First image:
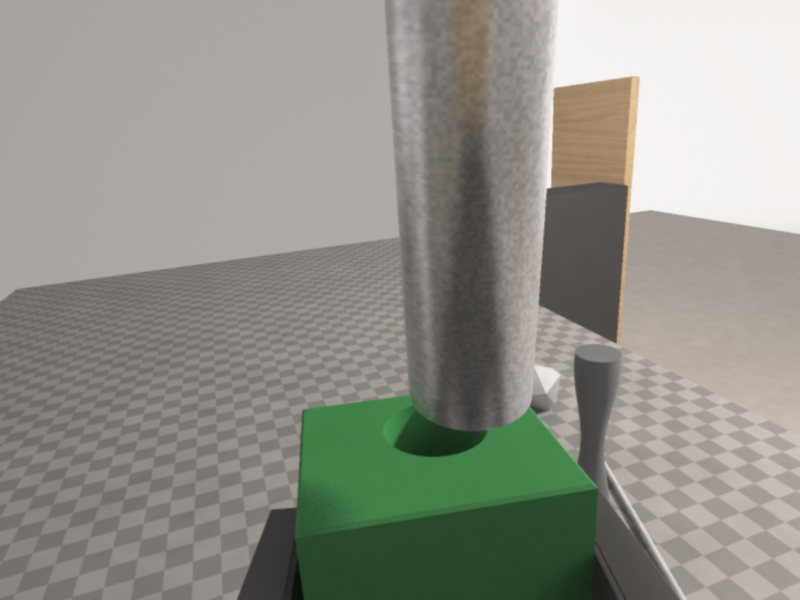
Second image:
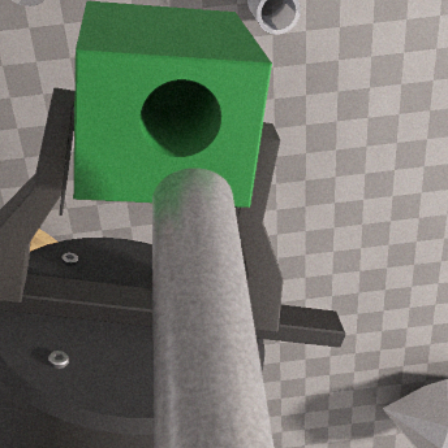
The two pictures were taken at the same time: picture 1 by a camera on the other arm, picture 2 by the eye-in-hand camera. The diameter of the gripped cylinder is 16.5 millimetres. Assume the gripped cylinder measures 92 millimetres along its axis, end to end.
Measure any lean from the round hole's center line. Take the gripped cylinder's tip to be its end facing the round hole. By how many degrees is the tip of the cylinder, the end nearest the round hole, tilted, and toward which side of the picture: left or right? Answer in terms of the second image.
4° to the right
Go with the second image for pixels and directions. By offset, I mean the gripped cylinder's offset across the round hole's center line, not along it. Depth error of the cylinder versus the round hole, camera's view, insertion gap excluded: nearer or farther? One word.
farther
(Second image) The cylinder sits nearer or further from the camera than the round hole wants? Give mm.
Further, 13.1 mm.
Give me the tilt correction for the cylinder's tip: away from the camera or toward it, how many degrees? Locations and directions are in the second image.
Away from the camera, 10°
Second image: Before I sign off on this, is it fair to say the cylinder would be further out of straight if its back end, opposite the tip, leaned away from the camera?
Yes
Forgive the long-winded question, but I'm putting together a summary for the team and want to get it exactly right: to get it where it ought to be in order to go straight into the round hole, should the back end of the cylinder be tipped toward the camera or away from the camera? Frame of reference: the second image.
Toward
